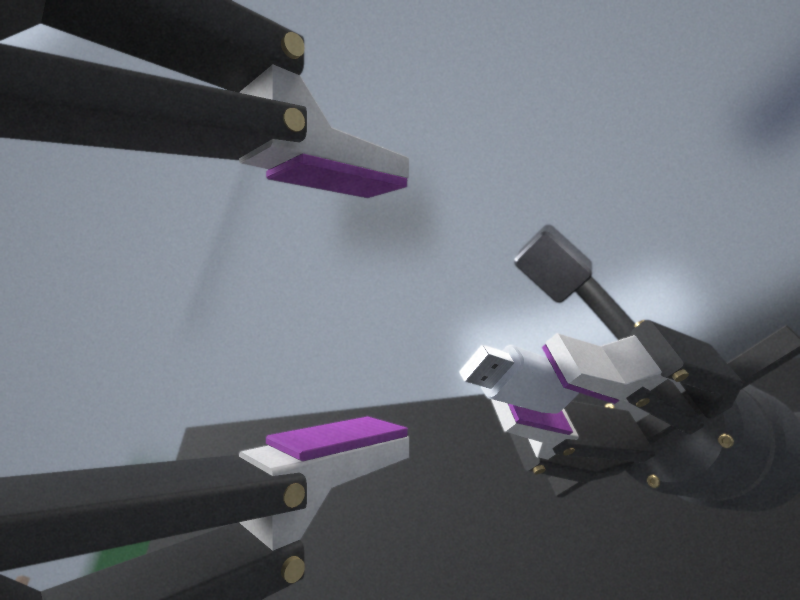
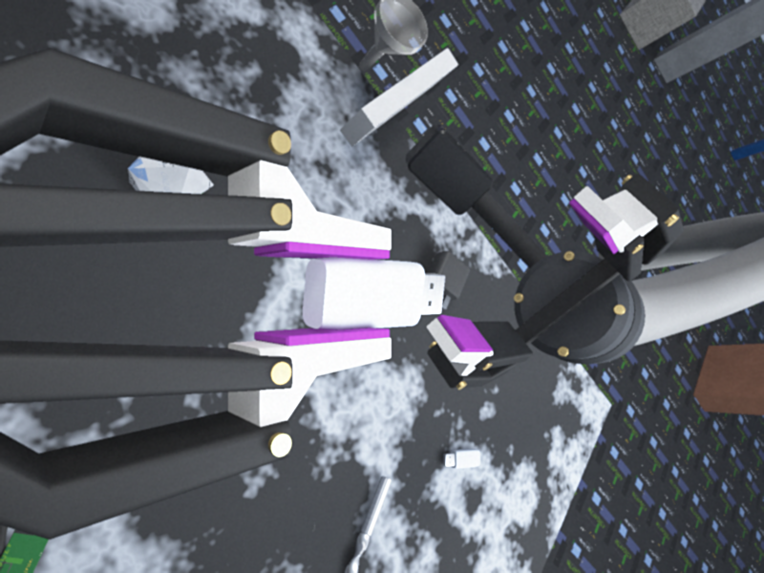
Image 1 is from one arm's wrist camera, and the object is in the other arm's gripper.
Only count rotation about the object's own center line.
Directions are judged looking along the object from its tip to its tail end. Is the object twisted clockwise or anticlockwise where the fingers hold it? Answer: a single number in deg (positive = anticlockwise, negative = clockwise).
9

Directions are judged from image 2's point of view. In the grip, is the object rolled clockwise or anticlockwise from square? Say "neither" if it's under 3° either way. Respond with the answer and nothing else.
Clockwise

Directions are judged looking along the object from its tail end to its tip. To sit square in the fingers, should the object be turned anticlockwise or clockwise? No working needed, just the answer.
Anticlockwise

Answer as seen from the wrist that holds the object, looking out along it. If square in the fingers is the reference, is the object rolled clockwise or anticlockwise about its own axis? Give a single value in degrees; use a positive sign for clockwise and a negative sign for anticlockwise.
9
